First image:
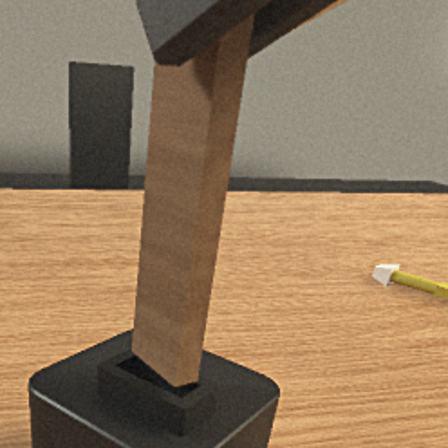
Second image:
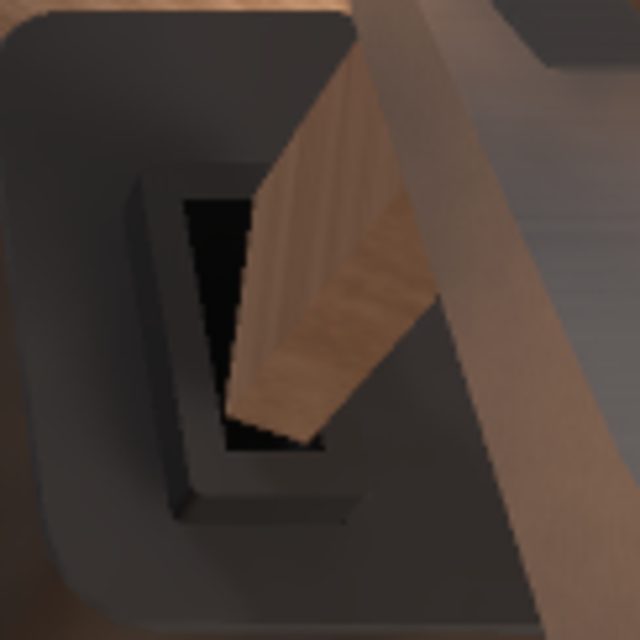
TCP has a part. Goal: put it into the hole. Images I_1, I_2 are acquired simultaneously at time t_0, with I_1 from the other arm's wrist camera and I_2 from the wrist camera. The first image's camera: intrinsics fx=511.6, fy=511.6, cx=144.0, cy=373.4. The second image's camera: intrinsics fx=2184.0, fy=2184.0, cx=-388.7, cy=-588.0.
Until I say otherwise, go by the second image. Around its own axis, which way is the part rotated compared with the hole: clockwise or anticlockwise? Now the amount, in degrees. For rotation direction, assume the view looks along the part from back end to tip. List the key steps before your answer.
Across its tip, its midline runs from (240, 301) to (319, 328)
Matched to the hole, that would run from (240, 314) to (318, 315)
So it's rolled about 19° clockwise
Final answer: clockwise, 19°
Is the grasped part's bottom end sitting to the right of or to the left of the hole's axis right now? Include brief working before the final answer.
Tip at (279, 314), hole at (251, 321)
Gap along the axis ≈ 1.8 mm
Pushed straight in, it lands at (274, 322)
Its miss has a component of 22.9 px to the right
Scale that way ≈ 11.81 px/mm
Offset = 22.9 / 11.81 = 1.9 mm
Final answer: right
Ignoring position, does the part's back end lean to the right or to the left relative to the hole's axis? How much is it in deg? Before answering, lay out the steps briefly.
Tip at (279, 314)
30 mm back along its center line: (389, 169)
If it were straight, that would be at (380, 168)
The difference has a component of 9.0 px to the right
At about 13.55 px/mm, that's 9.0 / 13.55 = 0.7 mm
Its back end leans asin(0.7 / 30) = 1° that way, so its tip points to the left
Final answer: right, 1°
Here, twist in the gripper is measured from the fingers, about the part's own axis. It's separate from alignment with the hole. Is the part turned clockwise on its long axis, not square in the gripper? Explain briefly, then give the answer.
Across its tip, its midline runs from (240, 301) to (319, 328)
Square in the fingers, that would run from (240, 314) to (318, 315)
So it's rolled about 19° clockwise
Final answer: yes
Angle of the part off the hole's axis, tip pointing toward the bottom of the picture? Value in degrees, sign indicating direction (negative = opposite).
0
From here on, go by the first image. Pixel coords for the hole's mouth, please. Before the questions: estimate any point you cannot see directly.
(157, 375)
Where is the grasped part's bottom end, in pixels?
(163, 366)
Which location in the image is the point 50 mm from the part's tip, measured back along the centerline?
(188, 144)
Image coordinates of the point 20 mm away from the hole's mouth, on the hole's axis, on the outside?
(164, 298)
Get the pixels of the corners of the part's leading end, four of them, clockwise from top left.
(131, 351), (153, 347), (197, 381), (174, 387)
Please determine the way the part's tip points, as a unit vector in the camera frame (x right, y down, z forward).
[-0.08, 0.87, 0.49]
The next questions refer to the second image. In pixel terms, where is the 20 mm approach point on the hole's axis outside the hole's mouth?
(312, 229)
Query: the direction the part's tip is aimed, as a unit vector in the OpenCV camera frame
[-0.04, 0.66, 0.75]
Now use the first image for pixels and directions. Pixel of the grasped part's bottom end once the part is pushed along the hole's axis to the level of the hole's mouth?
(162, 372)
